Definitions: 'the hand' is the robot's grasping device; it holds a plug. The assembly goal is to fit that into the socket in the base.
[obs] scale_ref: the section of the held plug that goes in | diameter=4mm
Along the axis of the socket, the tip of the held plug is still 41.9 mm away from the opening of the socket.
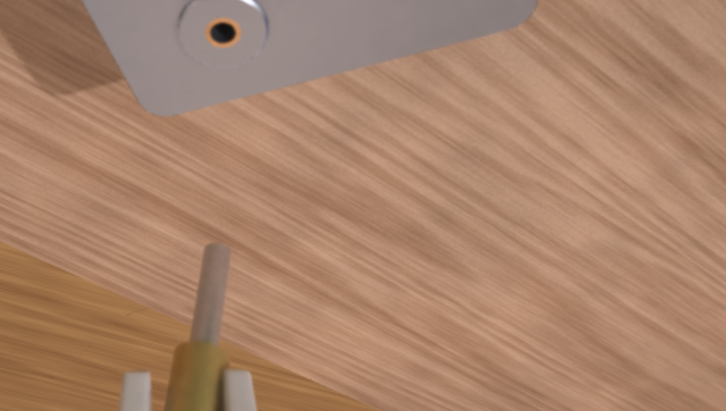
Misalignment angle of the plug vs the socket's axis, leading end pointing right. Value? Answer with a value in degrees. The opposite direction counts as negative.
5
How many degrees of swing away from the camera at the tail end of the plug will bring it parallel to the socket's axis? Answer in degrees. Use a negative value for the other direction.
-1
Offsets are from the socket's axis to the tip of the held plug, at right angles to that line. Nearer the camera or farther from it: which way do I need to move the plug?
Nearer the camera.
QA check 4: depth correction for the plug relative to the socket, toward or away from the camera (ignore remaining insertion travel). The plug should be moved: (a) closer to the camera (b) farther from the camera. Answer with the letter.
a
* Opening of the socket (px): (222, 32)
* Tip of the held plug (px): (217, 248)
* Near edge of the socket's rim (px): (223, 22)
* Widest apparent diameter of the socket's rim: 26 px
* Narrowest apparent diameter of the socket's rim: 21 px
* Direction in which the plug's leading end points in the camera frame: [0.16, -0.78, 0.61]
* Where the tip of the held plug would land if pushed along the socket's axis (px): (225, 64)
